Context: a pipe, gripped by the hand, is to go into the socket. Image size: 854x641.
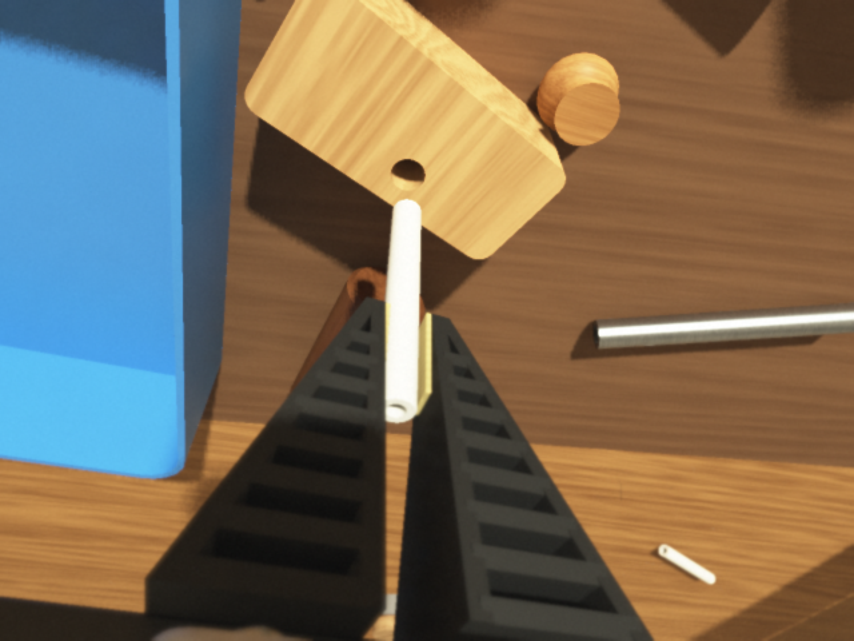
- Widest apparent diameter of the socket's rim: 35 px
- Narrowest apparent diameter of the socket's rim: 31 px
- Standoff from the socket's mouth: 14 mm
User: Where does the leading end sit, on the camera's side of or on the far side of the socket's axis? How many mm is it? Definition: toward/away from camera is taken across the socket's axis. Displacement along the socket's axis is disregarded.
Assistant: Far side, 3 mm
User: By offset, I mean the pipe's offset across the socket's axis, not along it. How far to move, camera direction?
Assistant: 3 mm toward the camera.
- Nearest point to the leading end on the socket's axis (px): (406, 202)
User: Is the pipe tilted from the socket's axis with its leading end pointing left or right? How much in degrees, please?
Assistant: 0 degrees
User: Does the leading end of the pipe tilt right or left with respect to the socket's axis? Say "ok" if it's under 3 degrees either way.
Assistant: ok
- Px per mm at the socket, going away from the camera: 3.3
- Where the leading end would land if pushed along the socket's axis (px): (408, 185)
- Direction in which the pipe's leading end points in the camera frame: [0.00, -0.69, 0.73]
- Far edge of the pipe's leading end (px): (406, 224)
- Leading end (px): (406, 212)
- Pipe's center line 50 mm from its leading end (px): (399, 353)
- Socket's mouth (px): (407, 175)
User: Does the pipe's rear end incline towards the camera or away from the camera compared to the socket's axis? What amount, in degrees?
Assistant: 0 degrees
